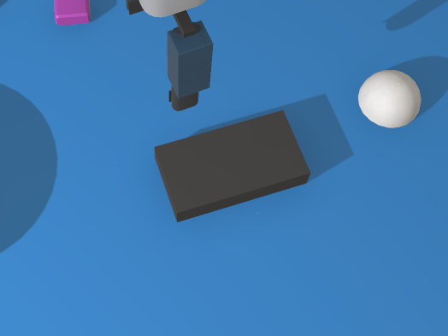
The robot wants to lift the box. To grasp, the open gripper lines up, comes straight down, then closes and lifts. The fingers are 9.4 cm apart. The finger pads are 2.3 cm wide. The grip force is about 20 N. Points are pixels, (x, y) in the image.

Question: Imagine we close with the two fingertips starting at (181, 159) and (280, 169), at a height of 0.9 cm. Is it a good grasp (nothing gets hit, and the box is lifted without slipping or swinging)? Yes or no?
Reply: No
